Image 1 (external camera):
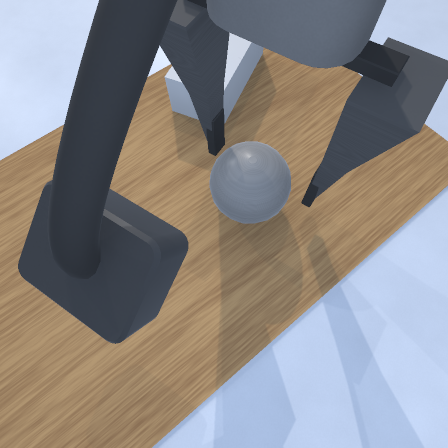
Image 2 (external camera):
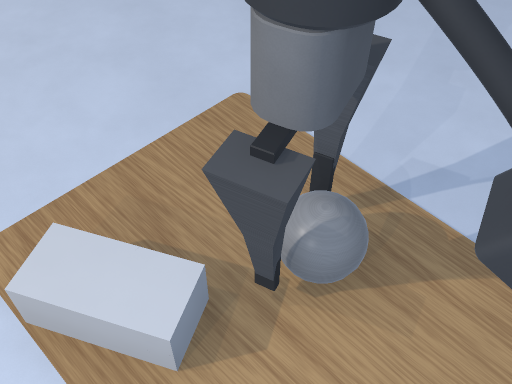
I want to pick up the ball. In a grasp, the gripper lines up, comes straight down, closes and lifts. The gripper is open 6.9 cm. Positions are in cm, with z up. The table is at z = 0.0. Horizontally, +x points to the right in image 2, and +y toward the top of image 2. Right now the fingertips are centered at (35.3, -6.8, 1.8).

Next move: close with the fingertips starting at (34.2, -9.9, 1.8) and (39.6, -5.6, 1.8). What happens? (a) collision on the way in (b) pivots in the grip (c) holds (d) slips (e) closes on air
c
